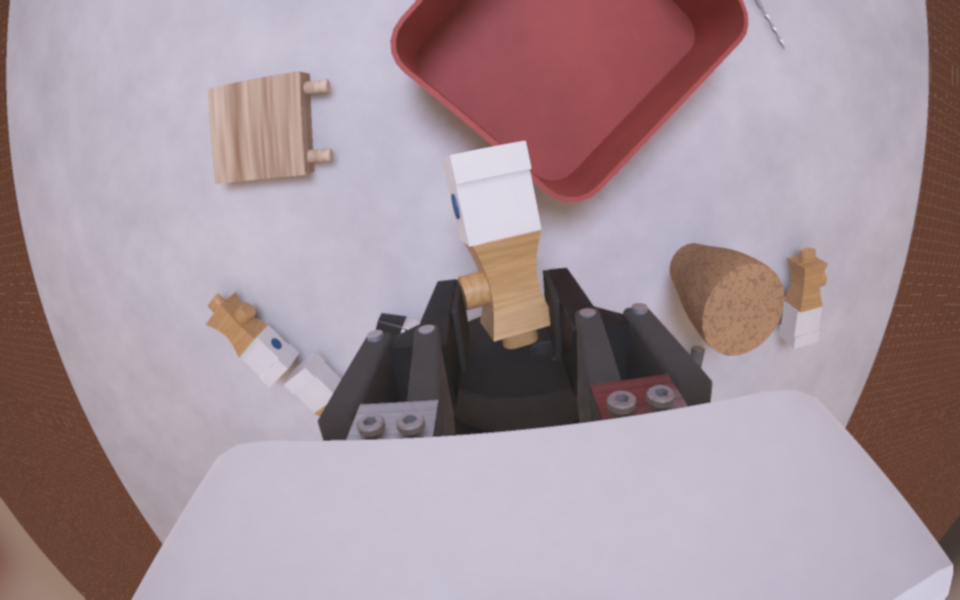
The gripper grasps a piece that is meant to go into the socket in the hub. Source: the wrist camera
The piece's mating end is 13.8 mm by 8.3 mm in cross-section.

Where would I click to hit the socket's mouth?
(551,347)
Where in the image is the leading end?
(520,342)
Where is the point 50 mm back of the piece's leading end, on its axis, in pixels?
(494,212)
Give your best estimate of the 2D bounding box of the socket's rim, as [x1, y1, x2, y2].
[531, 340, 571, 355]
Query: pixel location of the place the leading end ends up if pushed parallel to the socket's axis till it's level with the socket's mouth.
(521,352)
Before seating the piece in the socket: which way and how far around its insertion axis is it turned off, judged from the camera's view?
counterclockwise 14°
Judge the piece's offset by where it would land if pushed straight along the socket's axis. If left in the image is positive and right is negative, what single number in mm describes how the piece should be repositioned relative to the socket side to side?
-12 mm
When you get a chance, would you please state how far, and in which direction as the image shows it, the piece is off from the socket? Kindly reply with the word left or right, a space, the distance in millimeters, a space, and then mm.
left 12 mm
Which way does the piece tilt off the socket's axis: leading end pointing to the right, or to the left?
right
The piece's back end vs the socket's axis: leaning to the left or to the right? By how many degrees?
left, 6°
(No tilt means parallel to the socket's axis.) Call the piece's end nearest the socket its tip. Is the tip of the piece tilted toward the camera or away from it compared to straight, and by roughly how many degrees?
Toward the camera, 6°
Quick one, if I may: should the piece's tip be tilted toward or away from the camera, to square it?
Away
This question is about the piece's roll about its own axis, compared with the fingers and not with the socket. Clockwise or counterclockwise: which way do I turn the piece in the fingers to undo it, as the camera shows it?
clockwise
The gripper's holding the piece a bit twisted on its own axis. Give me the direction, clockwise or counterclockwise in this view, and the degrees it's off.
Counterclockwise, 13°
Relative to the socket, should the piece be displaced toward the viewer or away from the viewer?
Away from the viewer
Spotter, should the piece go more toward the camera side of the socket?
No
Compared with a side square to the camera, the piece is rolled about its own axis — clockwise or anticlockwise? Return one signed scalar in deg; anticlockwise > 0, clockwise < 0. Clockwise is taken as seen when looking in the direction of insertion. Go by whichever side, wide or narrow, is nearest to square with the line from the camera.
13
